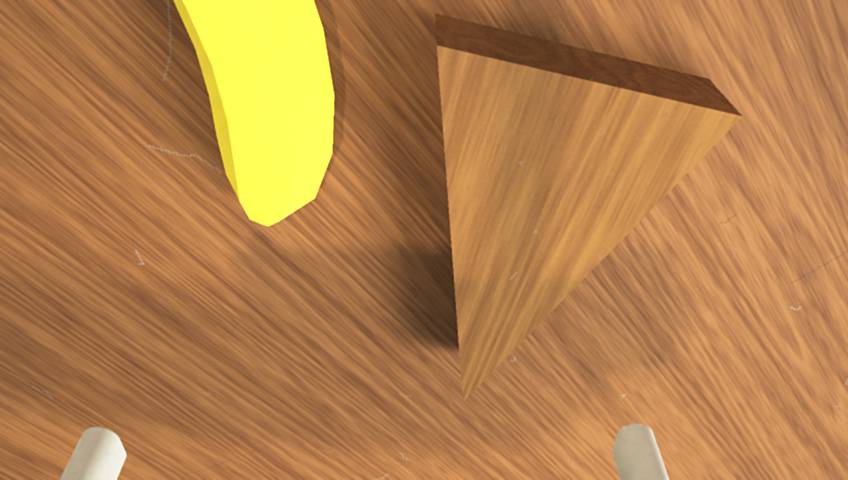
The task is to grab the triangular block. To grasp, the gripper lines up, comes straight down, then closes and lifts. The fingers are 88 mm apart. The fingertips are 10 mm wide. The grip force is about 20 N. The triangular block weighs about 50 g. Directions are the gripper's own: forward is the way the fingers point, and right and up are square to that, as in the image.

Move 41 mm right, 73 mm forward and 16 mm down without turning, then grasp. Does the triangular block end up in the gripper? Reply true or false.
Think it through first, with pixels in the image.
Open fingertips: [377, 259] and [685, 257]
Their height above the table: 10 mm
Way in: clear.
The fingers overlap it by 12 mm from their tips.
They meet a corner or a slope.
That's too steep for friction to hold.
Answer: false

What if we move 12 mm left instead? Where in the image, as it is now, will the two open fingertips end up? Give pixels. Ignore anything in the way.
[56, 440] and [543, 437]

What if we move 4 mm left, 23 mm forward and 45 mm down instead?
[191, 475] and [544, 473]

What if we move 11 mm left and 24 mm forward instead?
[113, 344] and [533, 342]
